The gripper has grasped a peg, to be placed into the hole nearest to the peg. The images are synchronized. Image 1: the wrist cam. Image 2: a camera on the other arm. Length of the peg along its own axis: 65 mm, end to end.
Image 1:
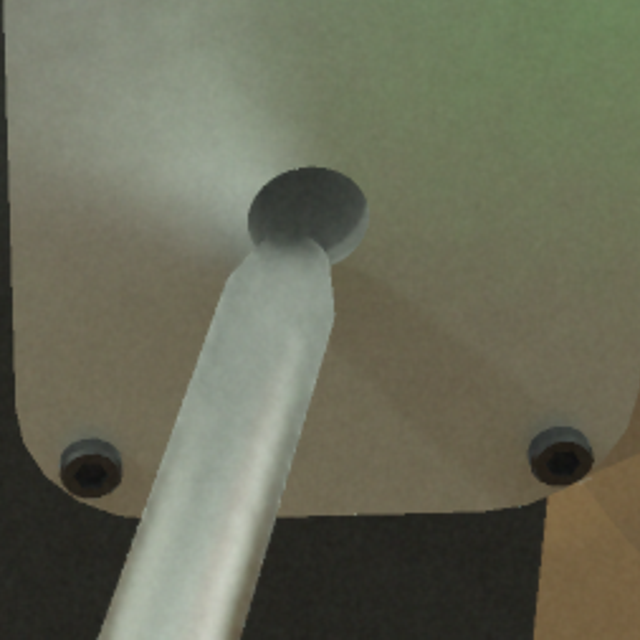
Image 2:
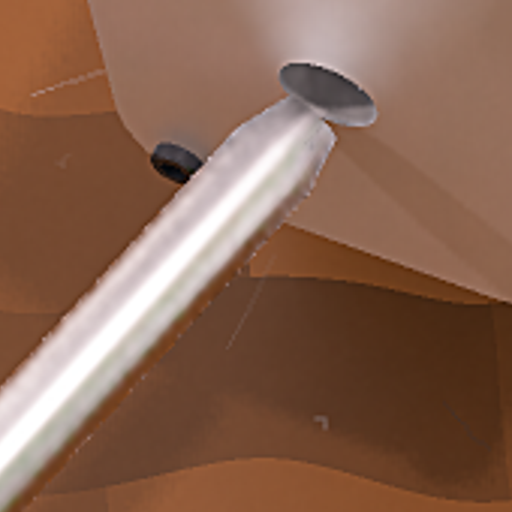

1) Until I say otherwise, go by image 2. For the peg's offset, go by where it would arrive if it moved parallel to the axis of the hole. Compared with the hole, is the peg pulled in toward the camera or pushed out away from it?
Pushed out

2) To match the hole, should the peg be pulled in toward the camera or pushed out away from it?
Pulled in

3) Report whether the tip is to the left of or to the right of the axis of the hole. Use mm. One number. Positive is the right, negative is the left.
-0.3

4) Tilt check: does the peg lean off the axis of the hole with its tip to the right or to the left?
Right

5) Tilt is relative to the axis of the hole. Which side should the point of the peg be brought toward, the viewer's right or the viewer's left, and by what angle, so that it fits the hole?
The viewer's left, 16°

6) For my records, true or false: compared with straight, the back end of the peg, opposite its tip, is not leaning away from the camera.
False

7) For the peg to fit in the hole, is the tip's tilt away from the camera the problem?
No
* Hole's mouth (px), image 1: (308, 219)
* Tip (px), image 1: (292, 260)
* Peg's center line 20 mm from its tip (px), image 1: (227, 462)
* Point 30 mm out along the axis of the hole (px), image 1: (372, 495)
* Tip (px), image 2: (311, 118)
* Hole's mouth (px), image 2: (327, 95)
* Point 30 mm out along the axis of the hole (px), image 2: (168, 418)
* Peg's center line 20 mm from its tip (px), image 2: (145, 301)
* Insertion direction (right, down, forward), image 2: [0.39, -0.81, 0.43]
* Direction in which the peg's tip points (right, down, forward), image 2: [0.65, -0.72, 0.21]
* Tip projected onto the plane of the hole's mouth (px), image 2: (316, 107)
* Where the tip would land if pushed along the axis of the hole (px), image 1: (291, 252)
